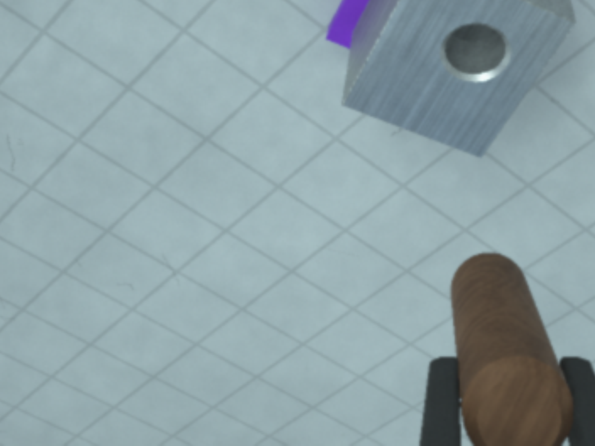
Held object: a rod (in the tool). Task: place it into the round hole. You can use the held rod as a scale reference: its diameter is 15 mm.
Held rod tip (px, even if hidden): x=488, y=287
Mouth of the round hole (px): x=475, y=52
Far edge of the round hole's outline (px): x=476, y=77
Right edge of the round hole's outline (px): x=506, y=51
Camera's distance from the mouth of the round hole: 22.7 cm
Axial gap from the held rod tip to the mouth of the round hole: 76.4 mm
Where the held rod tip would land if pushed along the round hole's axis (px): x=474, y=62
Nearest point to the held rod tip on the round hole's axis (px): x=489, y=276
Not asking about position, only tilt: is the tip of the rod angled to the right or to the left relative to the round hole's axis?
Left
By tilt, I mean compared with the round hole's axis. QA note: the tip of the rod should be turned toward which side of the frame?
Right
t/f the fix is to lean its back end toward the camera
false
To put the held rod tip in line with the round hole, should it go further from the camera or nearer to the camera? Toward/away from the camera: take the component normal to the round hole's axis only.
Nearer
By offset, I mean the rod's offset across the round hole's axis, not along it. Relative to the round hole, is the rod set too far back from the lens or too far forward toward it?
Too far back from the lens, 3.1 mm.
